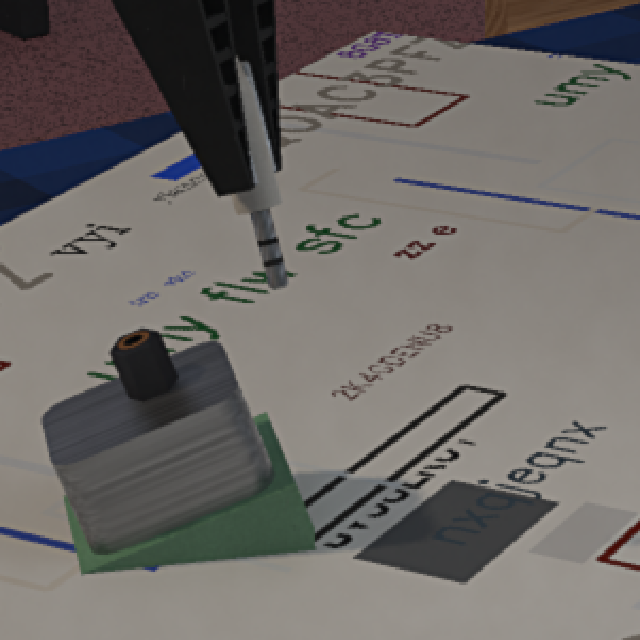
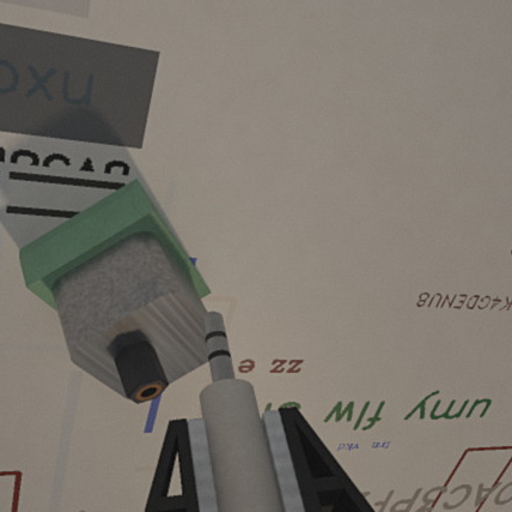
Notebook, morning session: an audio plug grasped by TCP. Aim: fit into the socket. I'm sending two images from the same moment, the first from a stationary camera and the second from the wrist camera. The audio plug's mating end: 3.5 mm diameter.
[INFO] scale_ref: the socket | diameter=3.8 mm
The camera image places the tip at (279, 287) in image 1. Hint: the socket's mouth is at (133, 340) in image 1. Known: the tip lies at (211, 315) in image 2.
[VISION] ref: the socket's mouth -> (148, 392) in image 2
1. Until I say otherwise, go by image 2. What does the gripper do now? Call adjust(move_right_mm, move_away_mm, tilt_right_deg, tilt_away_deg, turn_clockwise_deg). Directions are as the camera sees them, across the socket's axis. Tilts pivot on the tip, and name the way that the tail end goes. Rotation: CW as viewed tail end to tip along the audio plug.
adjust(-16.3, 31.0, 14, 5, 0)
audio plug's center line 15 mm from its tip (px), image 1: (257, 202)
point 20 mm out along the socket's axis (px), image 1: (91, 242)
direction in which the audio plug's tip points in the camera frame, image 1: [0.26, 0.94, 0.21]
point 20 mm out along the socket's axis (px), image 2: (183, 483)
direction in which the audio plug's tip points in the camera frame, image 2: [-0.11, -0.69, 0.71]
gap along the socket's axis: 0.0076 m
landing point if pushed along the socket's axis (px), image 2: (194, 281)
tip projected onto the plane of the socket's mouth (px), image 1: (295, 326)
